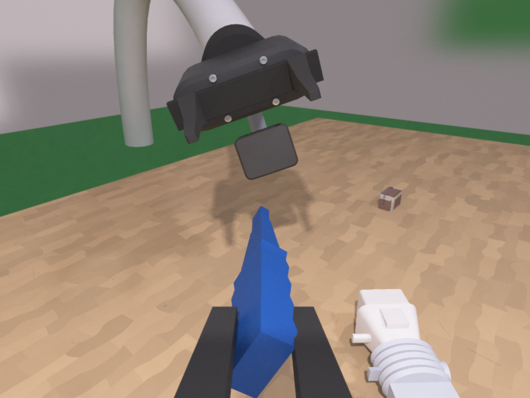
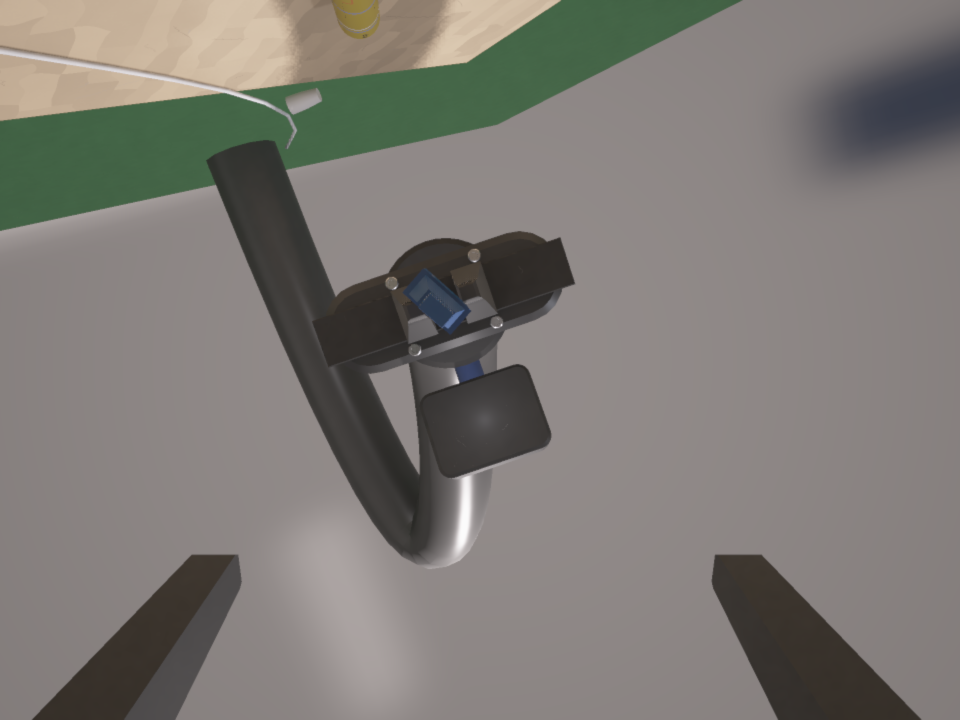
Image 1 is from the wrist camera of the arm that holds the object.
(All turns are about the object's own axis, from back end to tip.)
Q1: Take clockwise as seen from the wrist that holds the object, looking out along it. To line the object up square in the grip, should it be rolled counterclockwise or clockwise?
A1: Counterclockwise

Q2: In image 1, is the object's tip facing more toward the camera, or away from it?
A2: Away

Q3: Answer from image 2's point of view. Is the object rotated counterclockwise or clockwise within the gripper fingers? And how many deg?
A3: 30° counterclockwise
